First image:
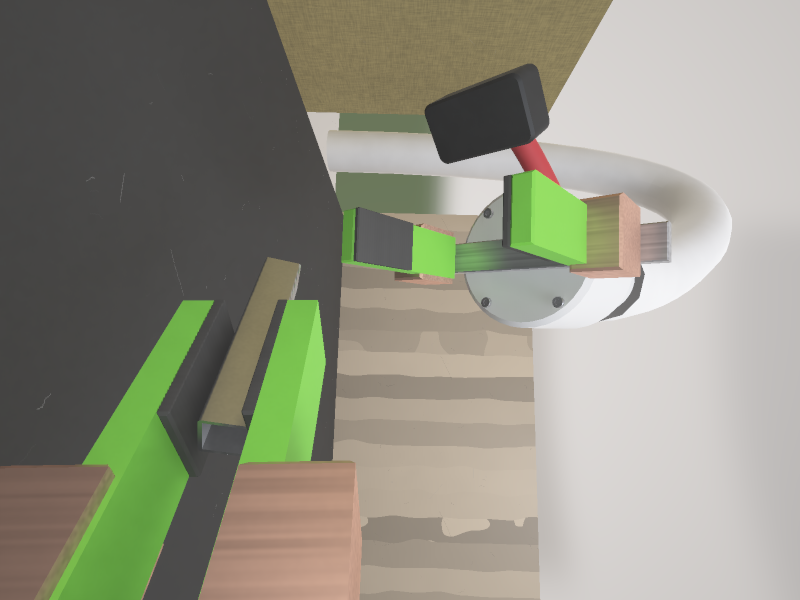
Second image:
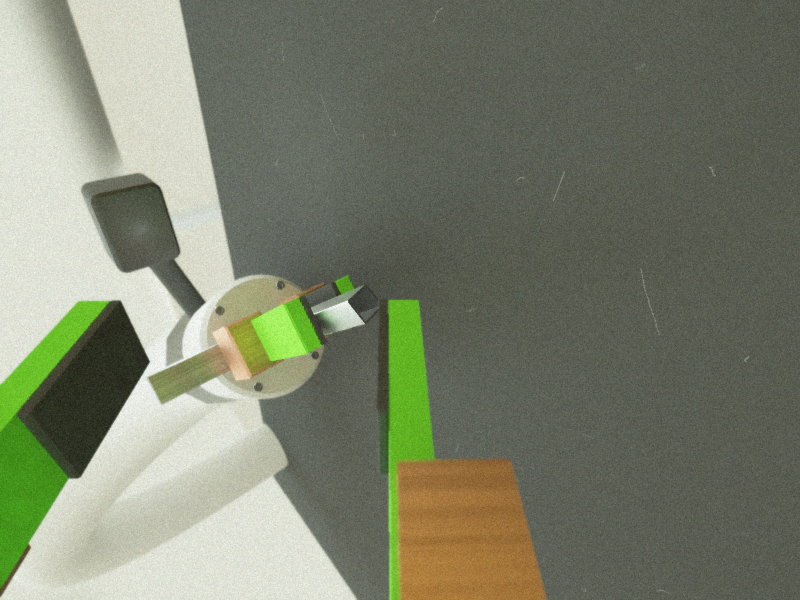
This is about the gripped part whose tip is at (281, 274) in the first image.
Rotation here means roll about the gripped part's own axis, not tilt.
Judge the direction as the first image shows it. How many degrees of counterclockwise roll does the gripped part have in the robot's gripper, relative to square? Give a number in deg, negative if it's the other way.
-15

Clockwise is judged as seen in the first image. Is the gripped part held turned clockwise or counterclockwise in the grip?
Clockwise

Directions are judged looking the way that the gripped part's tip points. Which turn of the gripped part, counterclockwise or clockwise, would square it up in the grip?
Counterclockwise

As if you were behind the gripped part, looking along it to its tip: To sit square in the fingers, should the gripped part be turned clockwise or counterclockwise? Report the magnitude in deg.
15° counterclockwise
